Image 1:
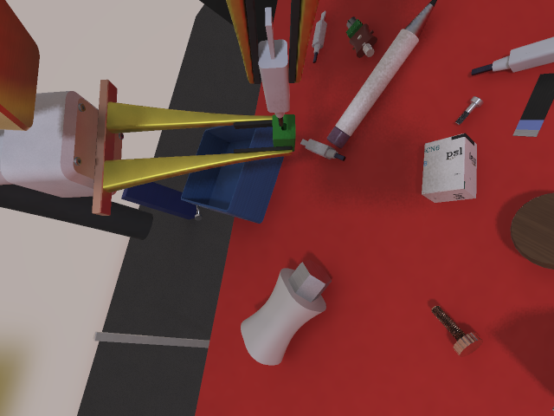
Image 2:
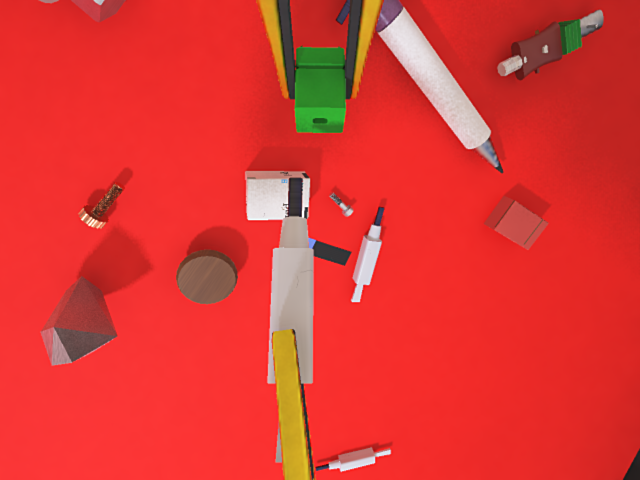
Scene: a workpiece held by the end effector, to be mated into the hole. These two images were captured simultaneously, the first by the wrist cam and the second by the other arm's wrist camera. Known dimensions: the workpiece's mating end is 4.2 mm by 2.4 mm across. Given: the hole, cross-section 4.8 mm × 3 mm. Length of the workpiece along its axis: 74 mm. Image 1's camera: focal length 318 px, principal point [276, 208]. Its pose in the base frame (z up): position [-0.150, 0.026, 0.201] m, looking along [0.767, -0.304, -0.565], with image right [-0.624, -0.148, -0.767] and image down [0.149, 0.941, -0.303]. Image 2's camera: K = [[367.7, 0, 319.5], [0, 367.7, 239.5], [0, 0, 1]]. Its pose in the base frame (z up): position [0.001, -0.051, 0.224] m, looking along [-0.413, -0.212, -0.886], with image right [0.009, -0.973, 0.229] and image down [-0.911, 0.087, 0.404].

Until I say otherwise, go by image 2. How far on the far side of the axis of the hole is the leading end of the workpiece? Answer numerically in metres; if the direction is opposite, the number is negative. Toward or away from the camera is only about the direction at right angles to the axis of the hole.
-0.0015
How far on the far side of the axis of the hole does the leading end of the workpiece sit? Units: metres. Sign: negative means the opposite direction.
-0.0015
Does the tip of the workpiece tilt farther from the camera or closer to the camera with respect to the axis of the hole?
farther
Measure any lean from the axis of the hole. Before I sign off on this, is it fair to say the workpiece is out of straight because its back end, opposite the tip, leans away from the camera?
No
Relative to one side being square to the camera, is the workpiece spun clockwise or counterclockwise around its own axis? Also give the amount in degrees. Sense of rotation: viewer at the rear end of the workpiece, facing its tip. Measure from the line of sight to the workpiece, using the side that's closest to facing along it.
Can't tell exactly from this view: somewhere between 7° clockwise and 24° counterclockwise. A closer look or another angle would help.
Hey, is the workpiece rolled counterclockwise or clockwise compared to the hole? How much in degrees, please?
Can't tell exactly from this view: probably between 7° clockwise and 24° counterclockwise. I'd look again from closer, or from another side.
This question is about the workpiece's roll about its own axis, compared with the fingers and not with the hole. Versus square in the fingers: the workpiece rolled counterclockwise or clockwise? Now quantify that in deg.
Can't tell exactly from this view: probably between 9° clockwise and 22° counterclockwise. A closer look or another angle would help.
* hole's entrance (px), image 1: [283, 126]
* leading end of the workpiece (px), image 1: [281, 122]
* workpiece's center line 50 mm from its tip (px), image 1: [274, 65]
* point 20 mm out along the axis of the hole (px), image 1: [283, 111]
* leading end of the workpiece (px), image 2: [295, 179]
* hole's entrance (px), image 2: [319, 120]
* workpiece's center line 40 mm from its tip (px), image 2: [292, 314]
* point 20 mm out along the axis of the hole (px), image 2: [319, 178]
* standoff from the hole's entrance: 0.0211 m
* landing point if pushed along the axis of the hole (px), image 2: [296, 117]
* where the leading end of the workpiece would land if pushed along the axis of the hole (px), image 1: [281, 138]
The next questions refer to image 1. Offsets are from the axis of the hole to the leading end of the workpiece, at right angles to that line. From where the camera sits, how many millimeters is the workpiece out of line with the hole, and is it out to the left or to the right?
1.5 mm, to the left
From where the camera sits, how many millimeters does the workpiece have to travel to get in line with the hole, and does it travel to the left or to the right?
1.5 mm, to the right
